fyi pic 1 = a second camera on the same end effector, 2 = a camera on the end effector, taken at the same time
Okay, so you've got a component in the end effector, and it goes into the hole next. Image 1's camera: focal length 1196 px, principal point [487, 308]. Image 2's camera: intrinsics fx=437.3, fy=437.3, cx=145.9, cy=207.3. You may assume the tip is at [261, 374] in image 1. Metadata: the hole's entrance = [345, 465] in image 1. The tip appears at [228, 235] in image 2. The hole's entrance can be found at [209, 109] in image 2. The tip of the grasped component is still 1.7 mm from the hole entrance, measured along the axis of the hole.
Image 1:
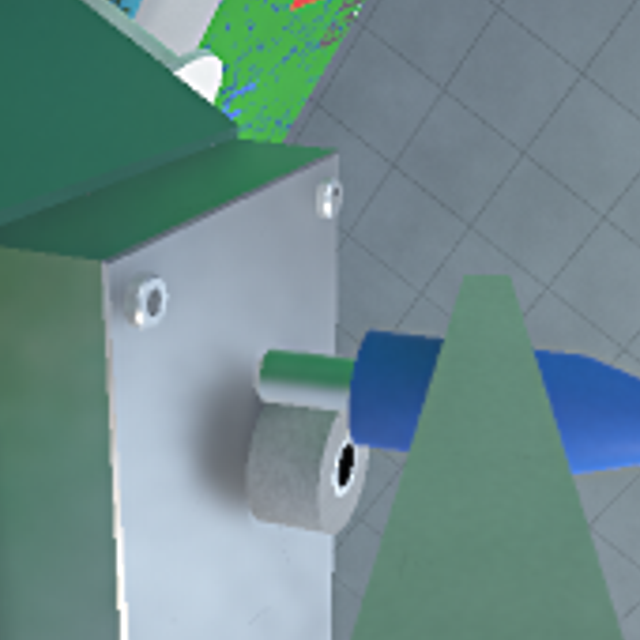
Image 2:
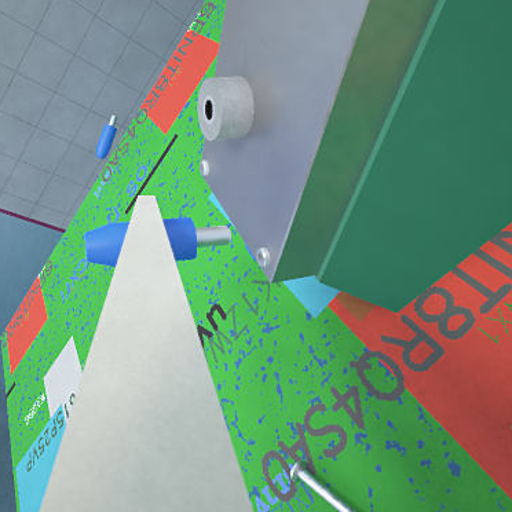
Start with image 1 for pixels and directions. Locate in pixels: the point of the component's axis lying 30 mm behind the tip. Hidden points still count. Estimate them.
[552, 411]
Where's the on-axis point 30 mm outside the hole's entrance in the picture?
[570, 505]
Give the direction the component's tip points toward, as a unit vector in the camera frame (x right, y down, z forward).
[-0.98, -0.11, 0.16]
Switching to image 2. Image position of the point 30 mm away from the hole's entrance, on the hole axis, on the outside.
[109, 117]
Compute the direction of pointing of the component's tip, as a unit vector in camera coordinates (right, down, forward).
[0.98, -0.07, 0.18]
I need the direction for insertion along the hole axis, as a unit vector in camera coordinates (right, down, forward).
[0.96, -0.12, 0.24]
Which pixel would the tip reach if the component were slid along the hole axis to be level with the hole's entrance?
[234, 234]
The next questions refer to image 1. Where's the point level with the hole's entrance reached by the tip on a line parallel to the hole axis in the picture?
[245, 371]
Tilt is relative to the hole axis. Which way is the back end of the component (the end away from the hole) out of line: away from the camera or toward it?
Away from the camera
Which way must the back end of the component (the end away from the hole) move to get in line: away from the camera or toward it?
Toward it
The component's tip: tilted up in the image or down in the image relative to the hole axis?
Down
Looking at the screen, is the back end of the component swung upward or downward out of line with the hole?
upward
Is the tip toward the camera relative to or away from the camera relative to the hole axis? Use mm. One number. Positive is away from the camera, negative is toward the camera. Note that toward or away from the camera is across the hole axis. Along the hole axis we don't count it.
-36
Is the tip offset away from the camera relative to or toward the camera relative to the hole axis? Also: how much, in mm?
Toward, 36 mm
